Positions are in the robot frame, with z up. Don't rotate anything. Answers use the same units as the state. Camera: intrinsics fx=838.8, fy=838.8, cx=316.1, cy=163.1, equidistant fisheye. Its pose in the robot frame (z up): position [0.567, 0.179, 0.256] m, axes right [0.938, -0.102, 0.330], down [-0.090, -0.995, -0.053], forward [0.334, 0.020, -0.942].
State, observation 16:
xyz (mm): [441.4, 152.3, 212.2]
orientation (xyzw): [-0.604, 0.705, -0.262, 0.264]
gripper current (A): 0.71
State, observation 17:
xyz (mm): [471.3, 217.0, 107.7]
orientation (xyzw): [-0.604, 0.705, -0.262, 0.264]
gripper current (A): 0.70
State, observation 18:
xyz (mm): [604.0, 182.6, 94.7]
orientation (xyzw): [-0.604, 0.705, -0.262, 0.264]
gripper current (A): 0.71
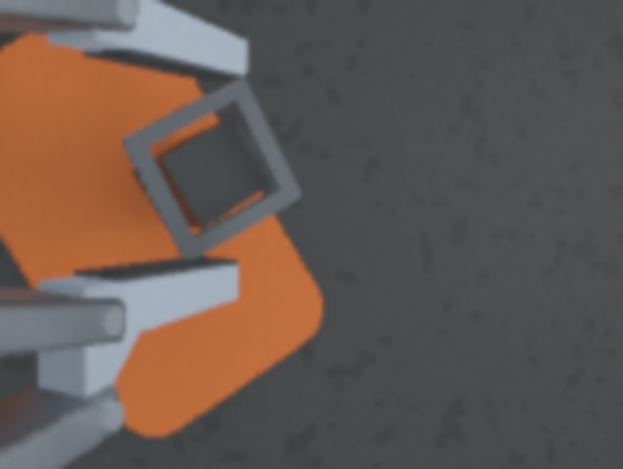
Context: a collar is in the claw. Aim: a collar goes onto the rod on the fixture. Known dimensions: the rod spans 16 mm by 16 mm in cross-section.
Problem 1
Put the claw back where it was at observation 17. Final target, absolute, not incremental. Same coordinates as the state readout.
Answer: [471.3, 217.0, 107.7]
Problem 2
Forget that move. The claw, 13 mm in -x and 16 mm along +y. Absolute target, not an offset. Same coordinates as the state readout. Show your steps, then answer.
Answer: Now at [604.0, 182.6, 94.7]
Move by [-13.0, 16.0, 0.0]
x: 604.0 - 13.0 = 591.0
y: 182.6 + 16.0 = 198.6
z: 94.7 + 0.0 = 94.7
Answer: [591.0, 198.6, 94.7]
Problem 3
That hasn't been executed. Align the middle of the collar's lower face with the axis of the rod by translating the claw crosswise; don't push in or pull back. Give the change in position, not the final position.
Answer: [1.5, -0.9, 0.0]
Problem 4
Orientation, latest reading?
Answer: [-0.604, 0.705, -0.262, 0.264]
